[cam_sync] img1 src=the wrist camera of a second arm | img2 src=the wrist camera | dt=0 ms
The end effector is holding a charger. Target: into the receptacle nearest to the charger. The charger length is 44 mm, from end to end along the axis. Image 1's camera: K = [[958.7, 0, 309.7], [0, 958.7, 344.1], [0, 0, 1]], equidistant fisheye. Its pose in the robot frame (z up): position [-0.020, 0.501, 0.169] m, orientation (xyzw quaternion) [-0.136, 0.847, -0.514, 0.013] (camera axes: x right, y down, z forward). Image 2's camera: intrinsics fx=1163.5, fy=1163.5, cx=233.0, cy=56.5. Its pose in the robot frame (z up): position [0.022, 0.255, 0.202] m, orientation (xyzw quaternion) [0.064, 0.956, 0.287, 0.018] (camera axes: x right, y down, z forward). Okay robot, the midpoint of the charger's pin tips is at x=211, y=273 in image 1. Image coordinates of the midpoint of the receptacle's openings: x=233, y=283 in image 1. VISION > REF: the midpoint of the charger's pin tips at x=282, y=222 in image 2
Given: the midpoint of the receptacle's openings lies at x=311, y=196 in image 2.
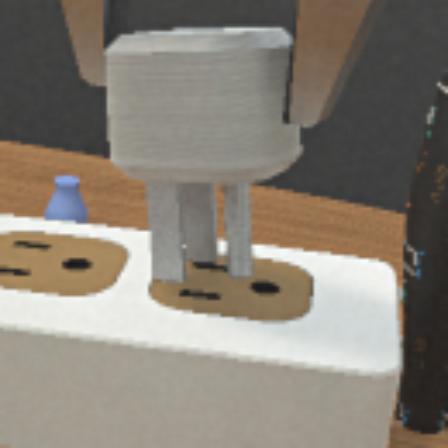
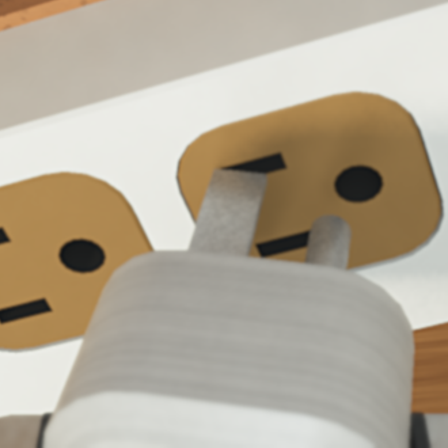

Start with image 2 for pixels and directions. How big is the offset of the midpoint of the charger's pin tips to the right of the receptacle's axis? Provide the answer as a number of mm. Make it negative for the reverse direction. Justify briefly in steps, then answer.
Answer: Tip at x=282, y=222, receptacle at x=311, y=196
Gap along the axis ≈ 2.0 mm
Pushed straight in, it lands at x=281, y=212
Its miss has a component of 30.5 px to the left
Scale that way ≈ 8.3 px/mm
Offset = 30.5 / 8.3 = 3.7 mm
Final answer: -3.7
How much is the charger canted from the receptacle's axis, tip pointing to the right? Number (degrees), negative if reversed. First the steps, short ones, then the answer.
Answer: Tip at x=282, y=222
30 mm back along its center line: x=240, y=409
If it were straight, that would be at x=293, y=427
The difference has a component of 51.3 px to the left
At about 10.21 px/mm, that's 51.3 / 10.21 = 5.0 mm
Its rear end leans asin(5.0 / 30) = 10° that way, so its tip points to the right
Final answer: +10
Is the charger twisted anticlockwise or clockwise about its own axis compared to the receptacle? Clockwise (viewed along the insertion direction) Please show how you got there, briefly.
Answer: Across its tip, its midline runs from x=215, y=215 to x=350, y=230
Matched to the receptacle, that would run from x=218, y=233 to x=348, y=212
So it's rolled about 19° clockwise
Final answer: clockwise
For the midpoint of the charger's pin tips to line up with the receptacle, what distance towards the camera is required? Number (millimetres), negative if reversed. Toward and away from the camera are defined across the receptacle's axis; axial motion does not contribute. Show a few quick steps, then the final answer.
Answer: Image 2: tip at x=282, y=222, receptacle at x=311, y=196
Image 1: tip at x=211, y=273, receptacle at x=233, y=283
Let g be the gap along the axis, d the offset away from image 2's camera, and s the offset to the right in image 2
s ≈ -3.7 mm
In image 2 it looks 2.9 mm out along the axis: 0.65 g + 0.76 d + 0.02 s = 2.9
In image 1 it looks 1.4 mm out along the axis: 0.91 g - 0.4 d - 0.14 s = 1.4
Solving: g = 2.0 mm, d = 2.2 mm
Final answer: +2.2
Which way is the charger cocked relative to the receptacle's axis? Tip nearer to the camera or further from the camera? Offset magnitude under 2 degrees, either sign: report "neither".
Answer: further
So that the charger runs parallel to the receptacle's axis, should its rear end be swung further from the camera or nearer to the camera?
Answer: further
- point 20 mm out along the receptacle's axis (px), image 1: x=242, y=181
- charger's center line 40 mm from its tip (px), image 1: x=201, y=53
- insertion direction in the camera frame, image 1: [-0.12, 0.87, 0.47]
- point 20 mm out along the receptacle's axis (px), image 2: x=322, y=319
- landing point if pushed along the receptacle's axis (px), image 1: x=210, y=283
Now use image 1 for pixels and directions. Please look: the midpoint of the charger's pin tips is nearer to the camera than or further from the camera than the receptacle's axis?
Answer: nearer
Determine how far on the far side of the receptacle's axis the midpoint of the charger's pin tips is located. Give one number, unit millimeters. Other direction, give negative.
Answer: -0.8
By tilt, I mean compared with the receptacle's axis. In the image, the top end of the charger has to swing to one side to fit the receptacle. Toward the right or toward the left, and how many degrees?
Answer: Toward the right, 7°
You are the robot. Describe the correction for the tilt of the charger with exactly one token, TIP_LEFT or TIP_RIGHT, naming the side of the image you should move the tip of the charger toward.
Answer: TIP_LEFT
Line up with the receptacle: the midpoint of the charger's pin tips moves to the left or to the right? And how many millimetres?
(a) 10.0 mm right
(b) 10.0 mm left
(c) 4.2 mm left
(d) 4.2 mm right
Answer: d
